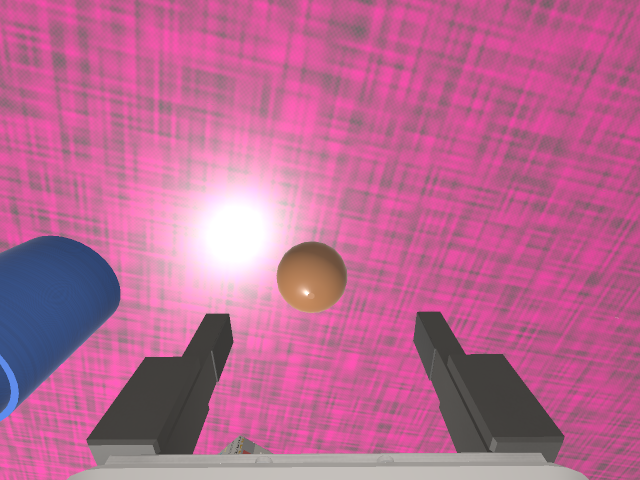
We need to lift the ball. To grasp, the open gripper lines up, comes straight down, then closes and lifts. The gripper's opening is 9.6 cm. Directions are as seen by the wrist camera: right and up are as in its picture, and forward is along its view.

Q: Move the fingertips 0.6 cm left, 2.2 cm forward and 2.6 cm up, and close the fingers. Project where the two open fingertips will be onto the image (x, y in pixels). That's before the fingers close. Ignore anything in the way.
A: (232, 273) and (393, 271)

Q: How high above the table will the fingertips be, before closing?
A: 2.6 cm

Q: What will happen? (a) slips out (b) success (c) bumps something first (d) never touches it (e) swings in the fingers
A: b

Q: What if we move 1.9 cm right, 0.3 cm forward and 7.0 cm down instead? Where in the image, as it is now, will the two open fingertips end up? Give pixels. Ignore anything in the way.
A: (269, 457) and (449, 456)

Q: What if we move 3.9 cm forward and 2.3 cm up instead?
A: (248, 275) and (396, 273)

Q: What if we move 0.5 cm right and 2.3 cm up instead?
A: (241, 283) and (425, 281)

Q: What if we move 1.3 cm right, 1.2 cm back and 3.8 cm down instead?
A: (251, 413) and (450, 412)

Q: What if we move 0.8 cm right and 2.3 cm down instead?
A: (247, 372) and (430, 371)

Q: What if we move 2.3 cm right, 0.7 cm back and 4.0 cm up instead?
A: (272, 253) and (463, 251)

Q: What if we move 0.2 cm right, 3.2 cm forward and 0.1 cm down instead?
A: (249, 315) and (403, 313)
